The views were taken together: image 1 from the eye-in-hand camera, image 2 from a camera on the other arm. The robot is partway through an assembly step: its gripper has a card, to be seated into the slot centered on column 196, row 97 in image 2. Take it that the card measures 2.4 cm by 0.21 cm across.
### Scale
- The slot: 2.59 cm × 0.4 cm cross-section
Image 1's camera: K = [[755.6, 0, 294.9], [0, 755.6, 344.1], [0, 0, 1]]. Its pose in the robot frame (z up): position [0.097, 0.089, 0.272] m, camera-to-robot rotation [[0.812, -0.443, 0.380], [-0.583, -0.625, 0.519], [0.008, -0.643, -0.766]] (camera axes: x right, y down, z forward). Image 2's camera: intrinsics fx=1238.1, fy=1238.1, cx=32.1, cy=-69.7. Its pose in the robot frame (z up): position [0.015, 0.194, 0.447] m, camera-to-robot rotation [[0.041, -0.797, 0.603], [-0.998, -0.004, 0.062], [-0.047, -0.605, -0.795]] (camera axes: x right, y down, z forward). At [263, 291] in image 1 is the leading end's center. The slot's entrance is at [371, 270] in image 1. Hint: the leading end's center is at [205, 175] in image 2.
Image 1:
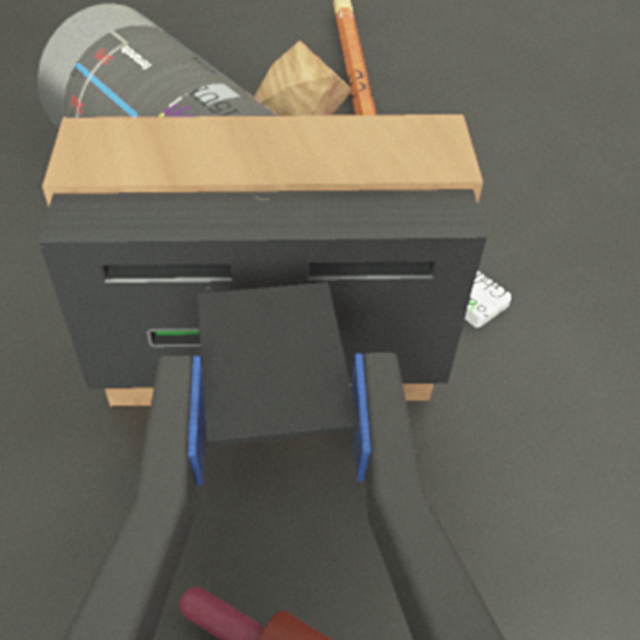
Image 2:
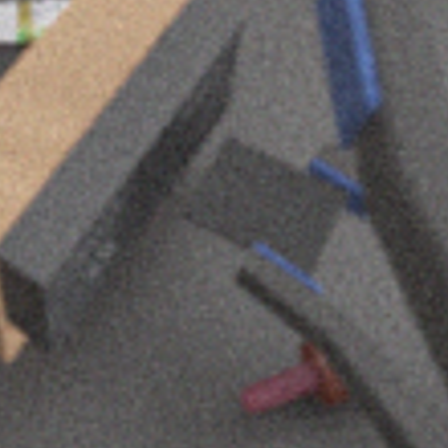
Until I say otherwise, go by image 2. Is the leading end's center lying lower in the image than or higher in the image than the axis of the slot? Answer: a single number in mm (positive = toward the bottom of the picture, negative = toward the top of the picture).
+16
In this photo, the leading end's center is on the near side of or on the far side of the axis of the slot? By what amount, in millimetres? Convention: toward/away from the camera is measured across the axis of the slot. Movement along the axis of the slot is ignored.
near side, 19 mm
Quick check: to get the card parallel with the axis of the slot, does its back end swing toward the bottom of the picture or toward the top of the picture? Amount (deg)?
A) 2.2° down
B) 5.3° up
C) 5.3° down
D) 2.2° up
C
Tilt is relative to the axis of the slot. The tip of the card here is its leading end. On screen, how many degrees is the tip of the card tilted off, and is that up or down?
5.3°, down
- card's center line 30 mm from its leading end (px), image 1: [282, 425]
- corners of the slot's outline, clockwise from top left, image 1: [309, 264], [434, 262], [431, 276], [308, 278]
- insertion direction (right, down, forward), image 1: [-0.03, -0.77, 0.64]
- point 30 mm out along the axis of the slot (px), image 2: [298, 157]
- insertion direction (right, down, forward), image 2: [-0.80, -0.45, 0.39]
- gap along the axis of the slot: 16 mm
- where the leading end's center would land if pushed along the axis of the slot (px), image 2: [150, 141]
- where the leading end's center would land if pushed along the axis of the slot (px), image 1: [263, 234]
